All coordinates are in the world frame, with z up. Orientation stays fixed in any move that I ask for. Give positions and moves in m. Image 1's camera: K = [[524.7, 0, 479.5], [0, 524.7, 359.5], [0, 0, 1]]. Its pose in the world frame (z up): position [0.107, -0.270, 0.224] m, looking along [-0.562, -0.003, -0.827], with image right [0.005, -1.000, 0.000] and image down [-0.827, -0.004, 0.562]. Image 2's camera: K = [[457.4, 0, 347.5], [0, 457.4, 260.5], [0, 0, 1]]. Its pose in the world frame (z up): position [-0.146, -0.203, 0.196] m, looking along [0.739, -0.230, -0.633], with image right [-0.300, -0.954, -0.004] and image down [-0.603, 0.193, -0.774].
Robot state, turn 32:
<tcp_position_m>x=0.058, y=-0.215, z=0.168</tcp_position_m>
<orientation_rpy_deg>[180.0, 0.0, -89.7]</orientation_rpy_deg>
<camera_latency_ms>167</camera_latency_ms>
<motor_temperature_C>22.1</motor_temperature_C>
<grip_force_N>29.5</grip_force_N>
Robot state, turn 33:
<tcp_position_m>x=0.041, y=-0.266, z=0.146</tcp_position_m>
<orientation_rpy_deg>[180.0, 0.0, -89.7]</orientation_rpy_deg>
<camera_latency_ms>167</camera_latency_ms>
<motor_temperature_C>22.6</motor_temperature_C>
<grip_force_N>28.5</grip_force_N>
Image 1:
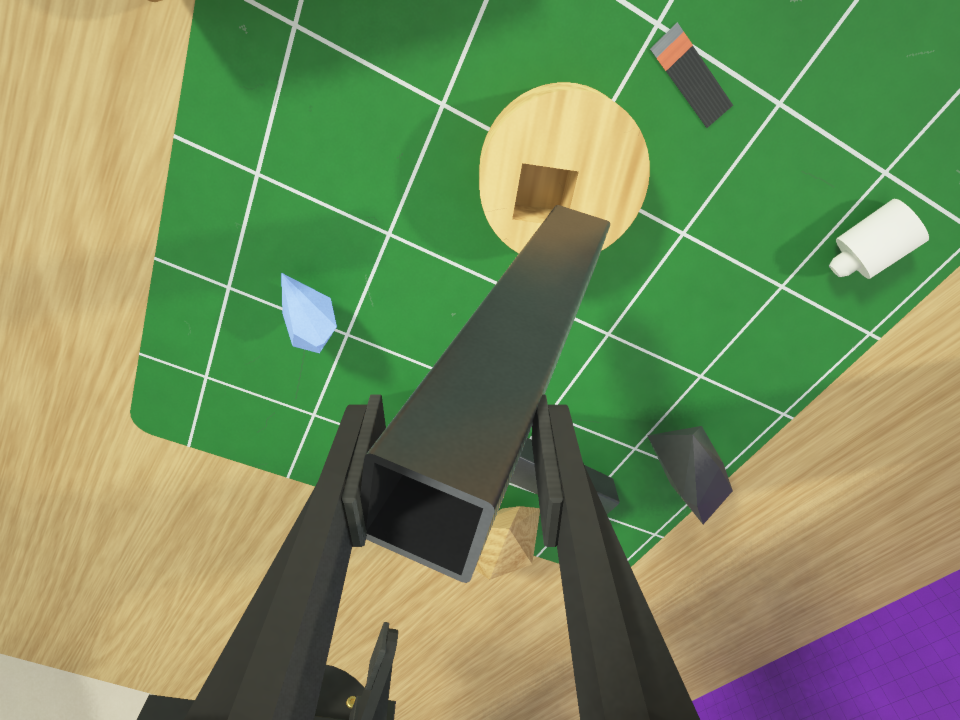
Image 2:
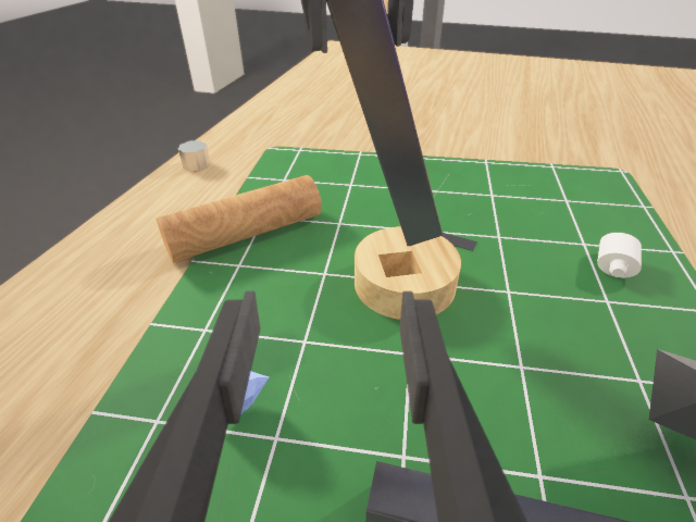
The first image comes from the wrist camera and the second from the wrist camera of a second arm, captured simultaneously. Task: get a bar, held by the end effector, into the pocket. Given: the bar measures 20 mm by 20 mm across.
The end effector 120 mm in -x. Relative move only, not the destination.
x=-0.120, y=0.000, z=0.000

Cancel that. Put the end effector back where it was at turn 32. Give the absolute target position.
x=0.058, y=-0.215, z=0.168
